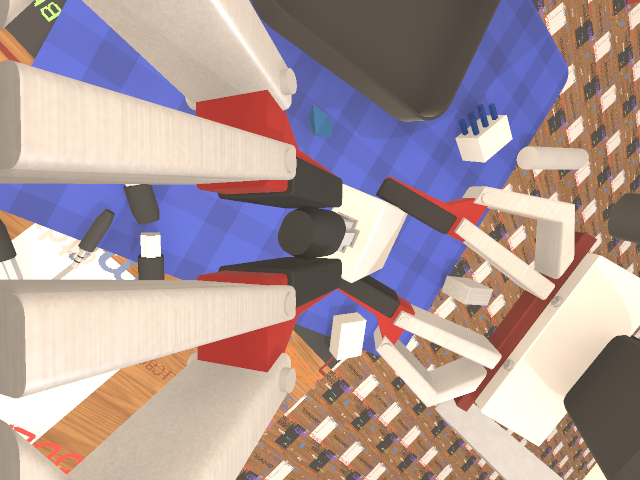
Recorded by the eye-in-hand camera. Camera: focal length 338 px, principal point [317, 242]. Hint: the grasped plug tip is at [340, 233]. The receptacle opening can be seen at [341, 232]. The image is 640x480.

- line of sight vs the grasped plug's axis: 18°
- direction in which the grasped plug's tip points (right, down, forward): [0.37, -0.02, 0.93]
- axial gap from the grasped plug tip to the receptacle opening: 1.6 mm
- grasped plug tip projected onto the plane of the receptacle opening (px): [341, 233]
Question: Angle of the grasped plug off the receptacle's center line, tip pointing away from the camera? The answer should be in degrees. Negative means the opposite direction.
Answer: 0
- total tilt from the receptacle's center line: 0°
